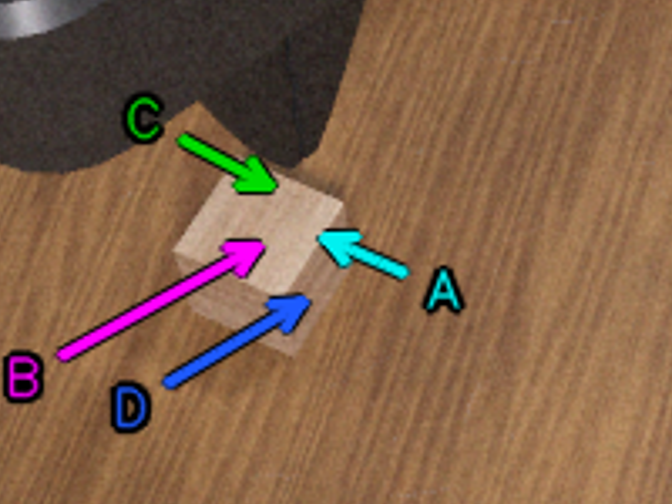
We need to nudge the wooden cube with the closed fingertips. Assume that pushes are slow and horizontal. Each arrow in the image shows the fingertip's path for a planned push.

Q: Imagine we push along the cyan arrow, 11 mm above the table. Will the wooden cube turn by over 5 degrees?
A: Yes
